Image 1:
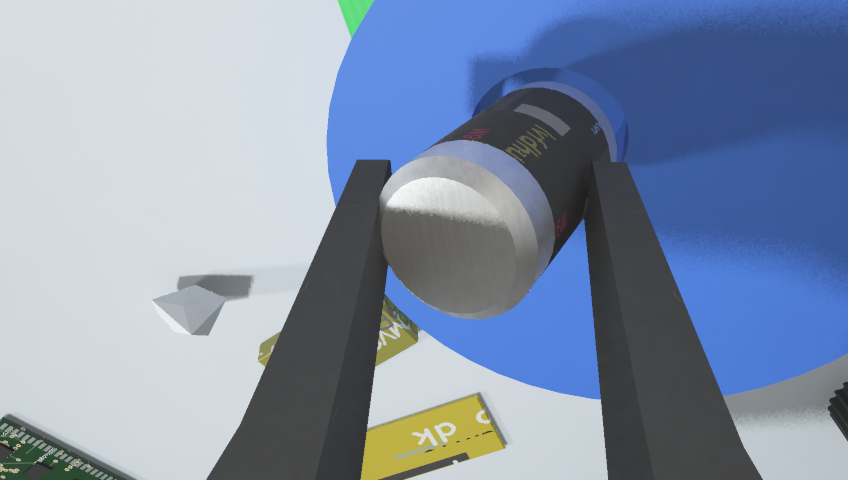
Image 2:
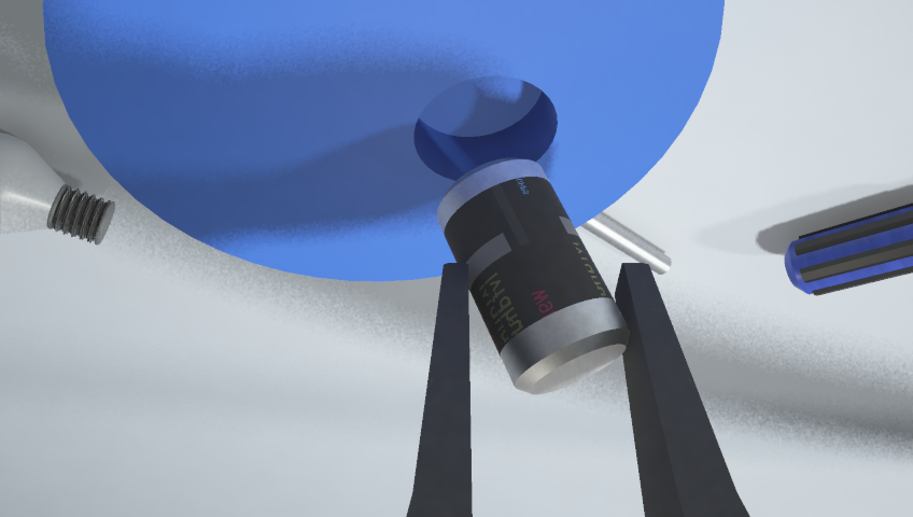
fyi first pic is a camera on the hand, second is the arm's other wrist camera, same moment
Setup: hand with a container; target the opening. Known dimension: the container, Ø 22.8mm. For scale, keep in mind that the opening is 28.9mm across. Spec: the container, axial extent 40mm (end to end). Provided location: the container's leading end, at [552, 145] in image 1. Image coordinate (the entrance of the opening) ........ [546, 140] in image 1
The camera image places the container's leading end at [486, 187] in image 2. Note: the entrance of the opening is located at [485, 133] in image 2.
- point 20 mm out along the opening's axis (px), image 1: [538, 205]
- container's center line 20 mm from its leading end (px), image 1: [507, 188]
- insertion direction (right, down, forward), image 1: [0.20, -0.63, 0.75]
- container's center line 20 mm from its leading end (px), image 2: [529, 273]
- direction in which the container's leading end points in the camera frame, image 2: [-0.39, -0.84, 0.39]
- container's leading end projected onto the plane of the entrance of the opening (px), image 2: [479, 152]
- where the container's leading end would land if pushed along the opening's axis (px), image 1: [555, 116]
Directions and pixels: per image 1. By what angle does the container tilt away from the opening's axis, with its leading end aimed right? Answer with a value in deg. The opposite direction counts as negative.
17
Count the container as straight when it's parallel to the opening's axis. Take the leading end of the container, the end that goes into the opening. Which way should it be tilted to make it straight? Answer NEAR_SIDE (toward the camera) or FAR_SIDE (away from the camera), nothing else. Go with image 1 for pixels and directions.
NEAR_SIDE
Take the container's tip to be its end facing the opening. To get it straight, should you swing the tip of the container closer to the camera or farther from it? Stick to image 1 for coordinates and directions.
closer
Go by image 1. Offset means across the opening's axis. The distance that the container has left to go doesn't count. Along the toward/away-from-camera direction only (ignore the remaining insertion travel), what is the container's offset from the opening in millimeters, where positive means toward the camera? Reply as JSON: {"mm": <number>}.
{"mm": 5.2}
